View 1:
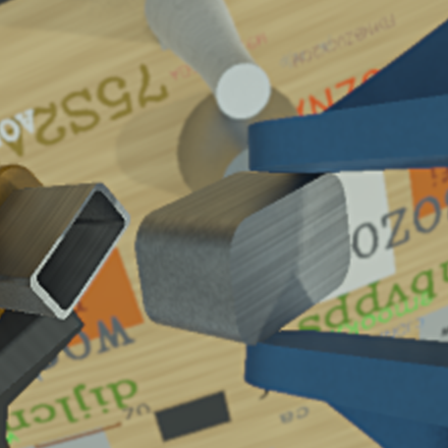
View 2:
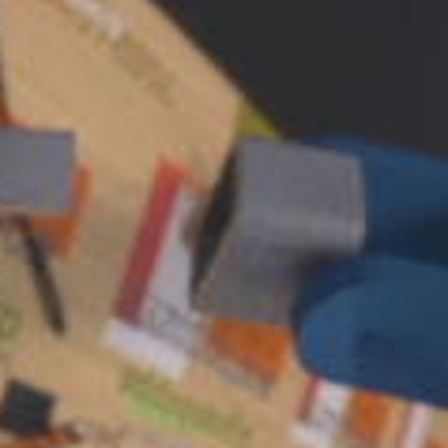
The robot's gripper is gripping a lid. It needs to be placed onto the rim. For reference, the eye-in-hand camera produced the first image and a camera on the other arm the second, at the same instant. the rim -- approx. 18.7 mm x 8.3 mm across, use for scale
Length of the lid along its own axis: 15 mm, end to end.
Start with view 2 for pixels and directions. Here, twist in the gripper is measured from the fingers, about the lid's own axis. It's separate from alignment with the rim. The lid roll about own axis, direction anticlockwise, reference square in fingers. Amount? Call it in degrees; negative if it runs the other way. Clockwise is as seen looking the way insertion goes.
+18
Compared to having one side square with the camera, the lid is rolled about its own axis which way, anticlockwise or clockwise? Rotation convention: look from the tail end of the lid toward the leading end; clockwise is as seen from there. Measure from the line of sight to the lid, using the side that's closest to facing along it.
clockwise
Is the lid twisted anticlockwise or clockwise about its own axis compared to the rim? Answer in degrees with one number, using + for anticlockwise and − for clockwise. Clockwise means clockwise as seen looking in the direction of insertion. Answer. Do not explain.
-31
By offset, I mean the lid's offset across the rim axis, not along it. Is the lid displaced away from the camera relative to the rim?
Yes
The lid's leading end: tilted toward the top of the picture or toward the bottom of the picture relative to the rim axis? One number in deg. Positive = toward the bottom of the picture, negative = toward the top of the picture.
-5
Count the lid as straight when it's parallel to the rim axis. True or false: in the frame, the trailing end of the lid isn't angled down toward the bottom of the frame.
False
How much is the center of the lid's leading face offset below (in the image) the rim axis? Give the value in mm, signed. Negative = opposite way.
+4.2
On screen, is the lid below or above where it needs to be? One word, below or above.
below
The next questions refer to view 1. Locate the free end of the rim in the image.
(82, 249)
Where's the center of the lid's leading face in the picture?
(202, 245)
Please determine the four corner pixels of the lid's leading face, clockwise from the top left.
(127, 221), (250, 164), (264, 265), (145, 334)
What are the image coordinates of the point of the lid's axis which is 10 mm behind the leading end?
(265, 252)
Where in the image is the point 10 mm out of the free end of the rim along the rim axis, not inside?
(129, 251)
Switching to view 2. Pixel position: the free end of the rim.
(69, 178)
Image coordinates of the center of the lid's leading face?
(212, 227)
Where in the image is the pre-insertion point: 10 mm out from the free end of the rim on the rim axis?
(157, 185)
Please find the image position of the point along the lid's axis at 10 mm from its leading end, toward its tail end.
(290, 241)
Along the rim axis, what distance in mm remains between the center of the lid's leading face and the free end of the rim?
17.7 mm
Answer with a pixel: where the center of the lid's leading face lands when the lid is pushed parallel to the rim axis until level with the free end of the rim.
(65, 213)
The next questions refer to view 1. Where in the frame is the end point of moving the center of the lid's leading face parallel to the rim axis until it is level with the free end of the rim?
(115, 242)
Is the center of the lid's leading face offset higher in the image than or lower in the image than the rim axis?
higher
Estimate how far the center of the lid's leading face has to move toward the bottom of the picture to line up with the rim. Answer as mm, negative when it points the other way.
+1.1
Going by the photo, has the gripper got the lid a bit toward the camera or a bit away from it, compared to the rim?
A bit away from the camera, 5.9 mm.
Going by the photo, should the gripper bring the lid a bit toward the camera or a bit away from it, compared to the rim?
A bit toward the camera, 5.9 mm.
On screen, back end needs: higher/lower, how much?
Higher, 3°
